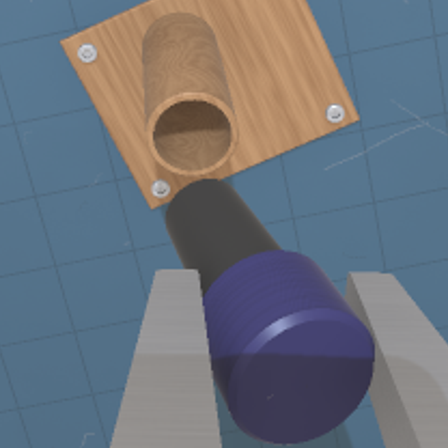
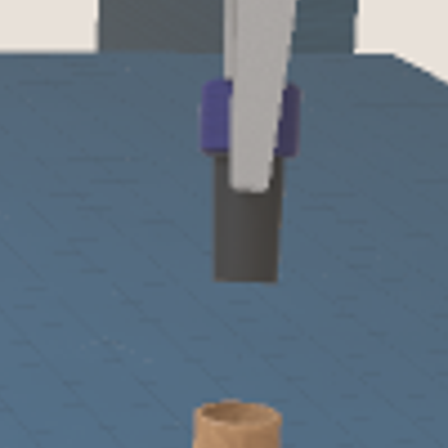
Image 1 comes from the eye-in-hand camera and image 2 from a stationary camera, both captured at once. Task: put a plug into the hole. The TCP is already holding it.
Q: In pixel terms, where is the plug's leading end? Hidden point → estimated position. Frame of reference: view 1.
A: (203, 214)

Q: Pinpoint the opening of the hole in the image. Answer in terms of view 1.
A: (192, 135)

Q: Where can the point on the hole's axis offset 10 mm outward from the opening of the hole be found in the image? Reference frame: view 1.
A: (195, 159)

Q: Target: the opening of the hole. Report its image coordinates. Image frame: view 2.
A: (238, 413)

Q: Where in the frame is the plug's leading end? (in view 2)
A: (245, 282)

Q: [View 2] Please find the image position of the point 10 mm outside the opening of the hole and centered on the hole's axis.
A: (240, 370)

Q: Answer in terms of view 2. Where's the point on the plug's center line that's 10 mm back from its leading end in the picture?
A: (246, 236)

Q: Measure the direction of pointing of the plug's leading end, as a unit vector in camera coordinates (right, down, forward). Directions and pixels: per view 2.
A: [-0.04, 0.98, 0.20]

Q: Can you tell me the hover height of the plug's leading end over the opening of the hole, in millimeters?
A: 30.2 mm

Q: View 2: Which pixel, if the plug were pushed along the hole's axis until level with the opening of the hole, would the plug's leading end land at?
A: (238, 413)

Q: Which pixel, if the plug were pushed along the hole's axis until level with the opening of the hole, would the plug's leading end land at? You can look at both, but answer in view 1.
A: (192, 135)

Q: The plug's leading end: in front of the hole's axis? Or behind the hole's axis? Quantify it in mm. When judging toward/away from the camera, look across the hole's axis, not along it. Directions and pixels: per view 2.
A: In front, 0.1 mm

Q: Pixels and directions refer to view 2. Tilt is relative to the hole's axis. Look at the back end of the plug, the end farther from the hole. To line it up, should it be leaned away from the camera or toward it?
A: Toward it

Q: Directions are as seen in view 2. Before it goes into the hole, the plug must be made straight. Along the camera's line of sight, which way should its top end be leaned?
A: Toward the camera

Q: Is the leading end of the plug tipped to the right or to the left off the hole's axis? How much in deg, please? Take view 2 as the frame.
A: Right, 1 degree
